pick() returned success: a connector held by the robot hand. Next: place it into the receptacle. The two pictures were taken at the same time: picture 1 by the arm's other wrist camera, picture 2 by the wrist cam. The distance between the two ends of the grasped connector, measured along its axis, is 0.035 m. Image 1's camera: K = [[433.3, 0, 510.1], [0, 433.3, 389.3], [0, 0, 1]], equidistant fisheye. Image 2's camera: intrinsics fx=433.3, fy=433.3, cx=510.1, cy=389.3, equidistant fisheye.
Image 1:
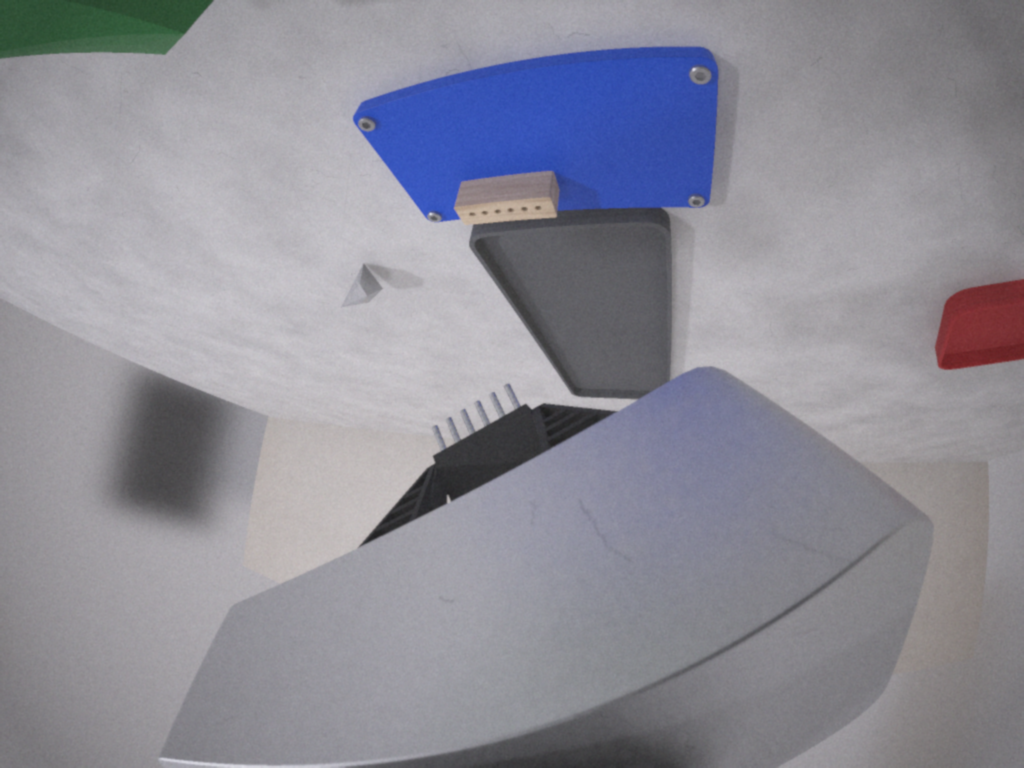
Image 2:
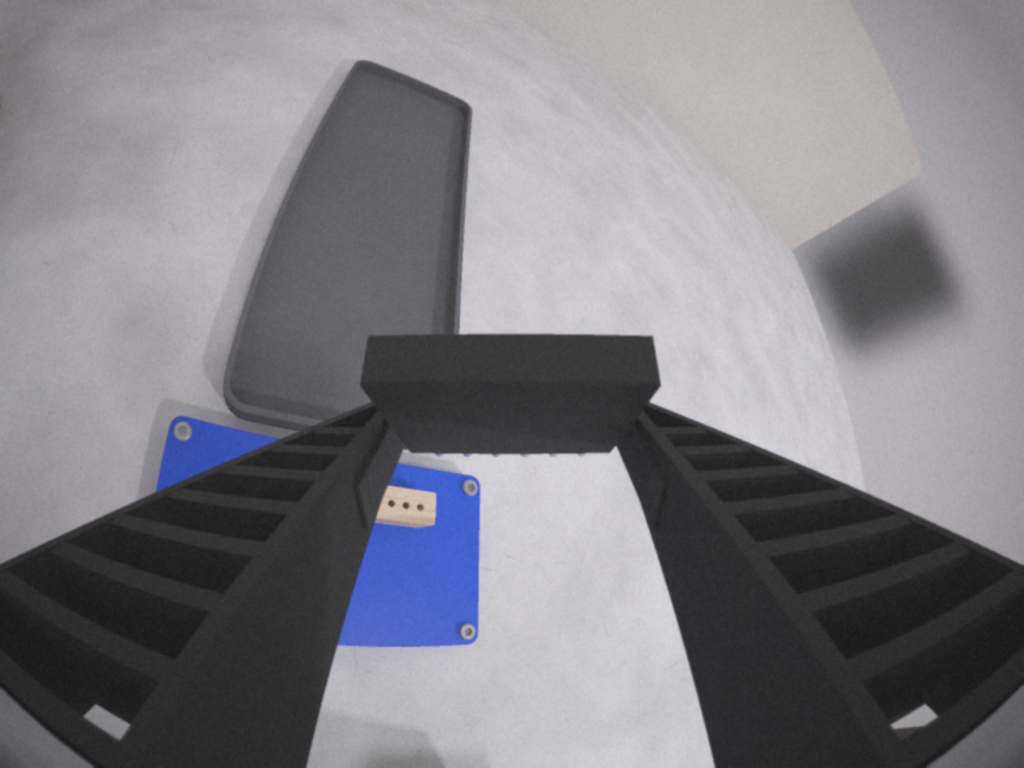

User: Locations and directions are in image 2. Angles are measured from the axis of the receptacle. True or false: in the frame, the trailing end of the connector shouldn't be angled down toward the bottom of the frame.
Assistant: False
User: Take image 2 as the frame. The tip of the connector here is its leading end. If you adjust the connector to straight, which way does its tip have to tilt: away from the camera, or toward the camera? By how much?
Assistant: Toward the camera, 31 degrees
